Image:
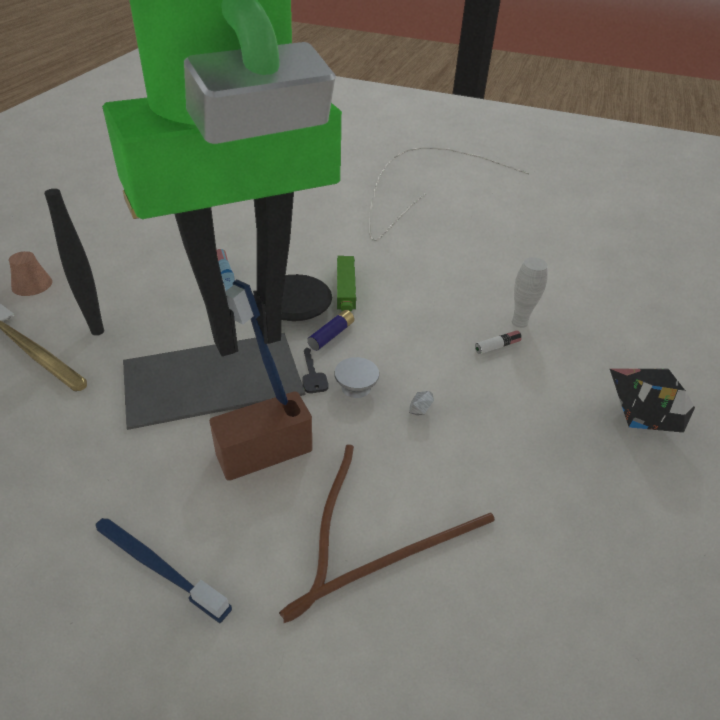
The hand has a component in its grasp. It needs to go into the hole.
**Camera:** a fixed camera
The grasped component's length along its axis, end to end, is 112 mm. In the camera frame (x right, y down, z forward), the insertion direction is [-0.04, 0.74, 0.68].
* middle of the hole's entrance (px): [291, 408]
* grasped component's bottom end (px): [283, 402]
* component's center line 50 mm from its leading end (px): [266, 354]
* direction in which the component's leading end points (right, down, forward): [0.14, 0.68, 0.72]
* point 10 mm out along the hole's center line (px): [290, 398]
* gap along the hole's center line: 0.001 m
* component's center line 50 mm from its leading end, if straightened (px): [279, 350]
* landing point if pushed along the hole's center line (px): [283, 404]
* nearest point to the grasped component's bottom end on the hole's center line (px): [291, 407]
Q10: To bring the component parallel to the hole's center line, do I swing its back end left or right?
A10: right
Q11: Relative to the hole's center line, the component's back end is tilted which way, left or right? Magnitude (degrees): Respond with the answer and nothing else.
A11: left, 10°
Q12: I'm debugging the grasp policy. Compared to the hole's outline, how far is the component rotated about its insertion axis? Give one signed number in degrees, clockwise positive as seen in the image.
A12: -25°
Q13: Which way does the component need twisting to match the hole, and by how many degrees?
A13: Clockwise, 25°
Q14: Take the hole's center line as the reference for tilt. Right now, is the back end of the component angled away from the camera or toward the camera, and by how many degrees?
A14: Toward the camera, 3 degrees
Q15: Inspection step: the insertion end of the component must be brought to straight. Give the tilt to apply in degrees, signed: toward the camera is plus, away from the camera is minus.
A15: 3°
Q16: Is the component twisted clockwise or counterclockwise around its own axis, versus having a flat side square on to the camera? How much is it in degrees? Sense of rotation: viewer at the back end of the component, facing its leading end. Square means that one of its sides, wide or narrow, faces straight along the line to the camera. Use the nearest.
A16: counterclockwise, 32°
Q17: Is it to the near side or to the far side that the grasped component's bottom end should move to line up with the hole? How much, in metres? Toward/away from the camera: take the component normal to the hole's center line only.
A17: near side, 0.005 m
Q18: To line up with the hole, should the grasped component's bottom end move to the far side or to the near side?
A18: near side
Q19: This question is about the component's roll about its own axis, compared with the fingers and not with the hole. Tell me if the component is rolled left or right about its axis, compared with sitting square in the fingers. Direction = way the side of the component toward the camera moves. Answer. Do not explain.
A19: right
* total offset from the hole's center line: 0.007 m
